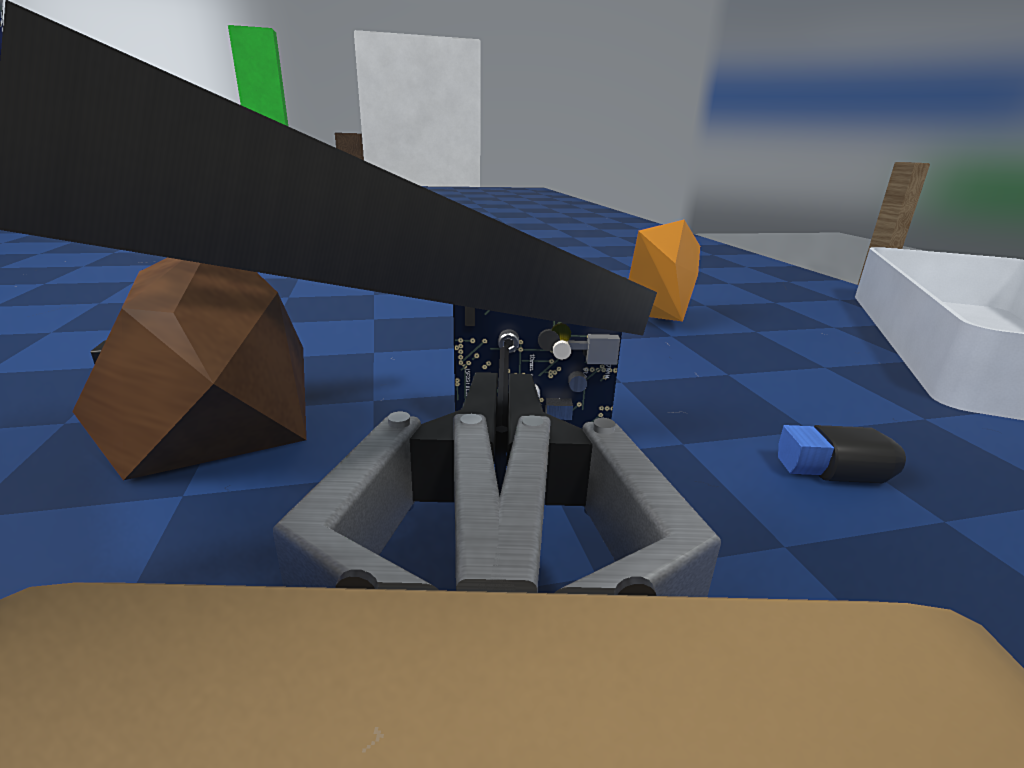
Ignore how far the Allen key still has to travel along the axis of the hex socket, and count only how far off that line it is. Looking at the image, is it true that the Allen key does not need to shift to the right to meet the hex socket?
No

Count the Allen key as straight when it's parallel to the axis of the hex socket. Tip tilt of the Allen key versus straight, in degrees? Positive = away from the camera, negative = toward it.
-2°

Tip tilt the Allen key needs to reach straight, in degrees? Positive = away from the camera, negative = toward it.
+2°

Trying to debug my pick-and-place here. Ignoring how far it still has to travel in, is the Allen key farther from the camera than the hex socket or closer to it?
Closer
